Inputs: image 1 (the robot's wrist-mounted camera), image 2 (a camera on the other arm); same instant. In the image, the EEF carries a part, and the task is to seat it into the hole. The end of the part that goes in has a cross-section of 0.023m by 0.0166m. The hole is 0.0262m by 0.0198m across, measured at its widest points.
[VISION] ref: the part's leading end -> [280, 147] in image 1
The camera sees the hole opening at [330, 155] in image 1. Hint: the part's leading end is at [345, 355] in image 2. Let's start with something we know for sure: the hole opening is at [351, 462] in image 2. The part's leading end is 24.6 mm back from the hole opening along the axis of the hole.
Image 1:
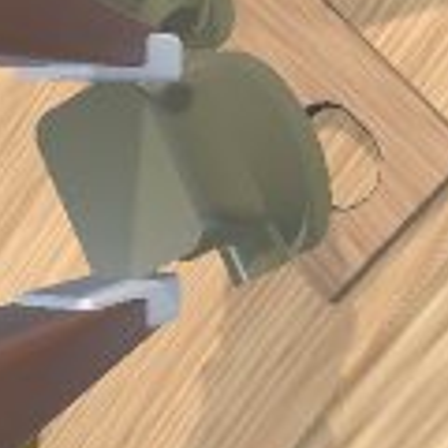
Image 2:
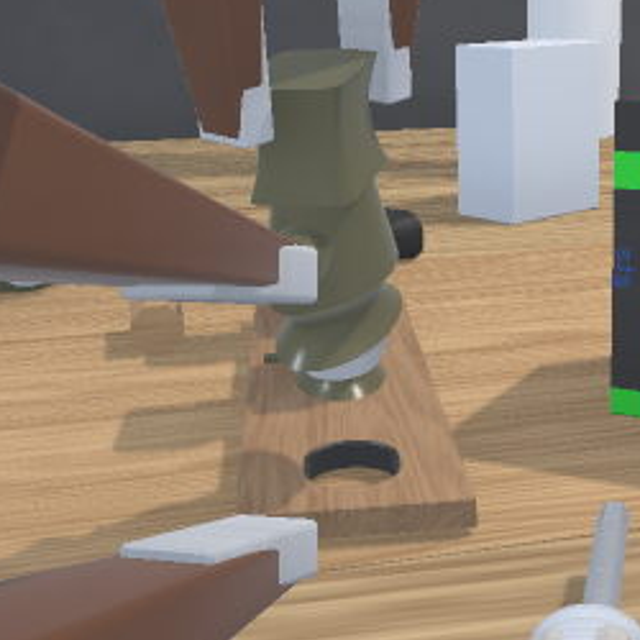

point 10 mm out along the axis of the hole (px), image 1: [311, 152]
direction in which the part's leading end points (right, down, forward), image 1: [0.39, -0.05, 0.92]
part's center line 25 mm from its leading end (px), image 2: [330, 248]
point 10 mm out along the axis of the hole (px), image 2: [349, 419]
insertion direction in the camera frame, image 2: [0.02, 0.96, 0.28]
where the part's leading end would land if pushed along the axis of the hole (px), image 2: [350, 462]
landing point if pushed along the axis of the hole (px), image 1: [329, 156]

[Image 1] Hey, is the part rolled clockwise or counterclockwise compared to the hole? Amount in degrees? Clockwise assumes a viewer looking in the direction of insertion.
21° clockwise

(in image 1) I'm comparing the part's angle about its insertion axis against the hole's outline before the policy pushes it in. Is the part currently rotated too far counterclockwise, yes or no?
No.

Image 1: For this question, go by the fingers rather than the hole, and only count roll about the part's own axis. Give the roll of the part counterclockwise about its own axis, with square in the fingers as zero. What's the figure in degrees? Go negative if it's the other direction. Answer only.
+26

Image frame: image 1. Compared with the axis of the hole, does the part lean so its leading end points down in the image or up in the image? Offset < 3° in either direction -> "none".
up

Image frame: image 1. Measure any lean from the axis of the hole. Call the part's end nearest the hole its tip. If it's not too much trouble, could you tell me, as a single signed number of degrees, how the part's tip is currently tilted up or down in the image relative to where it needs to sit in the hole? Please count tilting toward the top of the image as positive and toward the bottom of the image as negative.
+9°

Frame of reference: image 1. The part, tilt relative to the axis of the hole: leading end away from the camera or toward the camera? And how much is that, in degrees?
5° away

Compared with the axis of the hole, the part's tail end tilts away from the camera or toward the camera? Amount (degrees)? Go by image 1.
5° toward
